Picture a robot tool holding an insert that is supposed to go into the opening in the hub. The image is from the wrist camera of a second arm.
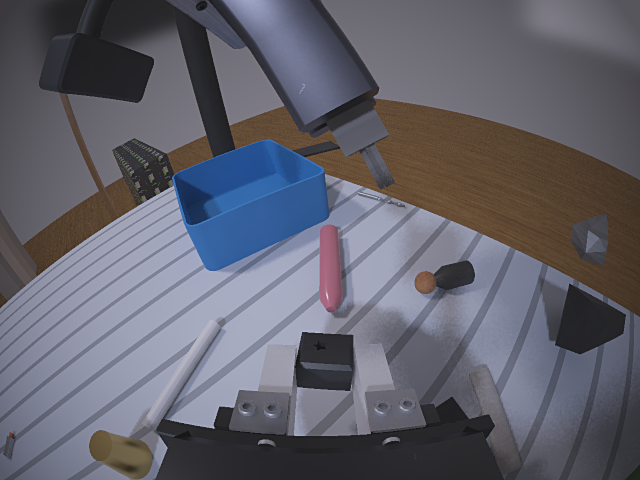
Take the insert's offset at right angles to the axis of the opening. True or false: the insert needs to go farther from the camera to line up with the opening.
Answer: True
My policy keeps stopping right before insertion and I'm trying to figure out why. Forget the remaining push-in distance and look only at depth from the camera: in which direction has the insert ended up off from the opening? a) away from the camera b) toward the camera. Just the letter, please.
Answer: b
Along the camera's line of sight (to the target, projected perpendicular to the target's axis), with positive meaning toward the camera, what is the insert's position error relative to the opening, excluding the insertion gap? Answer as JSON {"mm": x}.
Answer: {"mm": 3.2}
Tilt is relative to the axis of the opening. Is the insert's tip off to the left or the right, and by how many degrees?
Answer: The right, 30°
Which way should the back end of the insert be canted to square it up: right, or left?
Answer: It should be canted right.
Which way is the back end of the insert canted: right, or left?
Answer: It's canted left.
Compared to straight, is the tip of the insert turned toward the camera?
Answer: Yes
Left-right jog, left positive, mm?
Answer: 19.6 mm
